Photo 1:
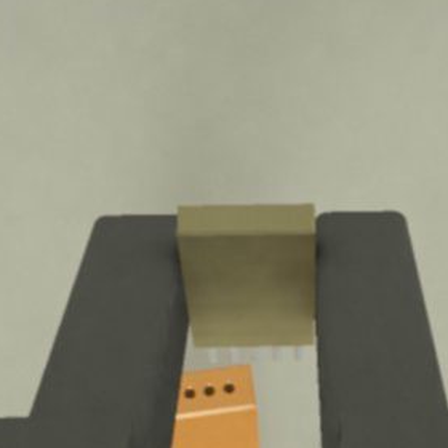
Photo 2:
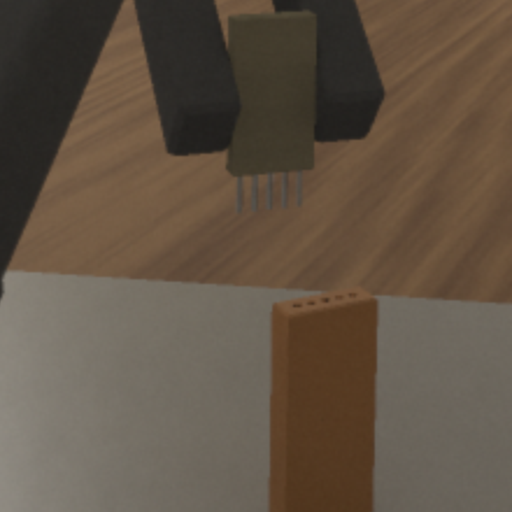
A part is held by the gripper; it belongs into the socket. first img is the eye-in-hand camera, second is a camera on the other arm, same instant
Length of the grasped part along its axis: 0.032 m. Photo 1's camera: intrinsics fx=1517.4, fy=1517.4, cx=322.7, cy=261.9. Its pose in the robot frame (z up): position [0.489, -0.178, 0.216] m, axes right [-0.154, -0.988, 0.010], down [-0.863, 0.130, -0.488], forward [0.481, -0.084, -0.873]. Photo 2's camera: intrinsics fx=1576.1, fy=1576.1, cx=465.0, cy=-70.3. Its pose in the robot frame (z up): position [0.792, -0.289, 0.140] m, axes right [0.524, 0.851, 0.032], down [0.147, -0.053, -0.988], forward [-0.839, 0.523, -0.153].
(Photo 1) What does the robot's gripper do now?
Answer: Roll the part 7 deg counterclockwise, as seen from its upper end. Shift the part 9 mm left and 4 mm farther from the camera. Then push it straight in.
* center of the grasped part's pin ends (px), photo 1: [255, 358]
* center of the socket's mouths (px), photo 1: [189, 393]
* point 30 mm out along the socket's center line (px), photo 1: [171, 281]
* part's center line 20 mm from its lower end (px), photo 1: [250, 277]
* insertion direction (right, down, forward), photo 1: [-0.01, 0.49, 0.87]
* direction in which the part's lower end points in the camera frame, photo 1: [-0.01, 0.49, 0.87]
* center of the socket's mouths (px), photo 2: [325, 300]
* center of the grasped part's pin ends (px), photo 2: [269, 208]
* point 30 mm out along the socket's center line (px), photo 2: [328, 124]
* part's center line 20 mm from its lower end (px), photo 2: [271, 89]
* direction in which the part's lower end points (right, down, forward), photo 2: [-0.03, 0.99, 0.15]
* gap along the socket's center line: 16 mm
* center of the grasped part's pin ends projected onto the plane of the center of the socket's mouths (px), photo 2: [268, 300]
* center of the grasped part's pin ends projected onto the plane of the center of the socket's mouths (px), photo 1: [259, 412]
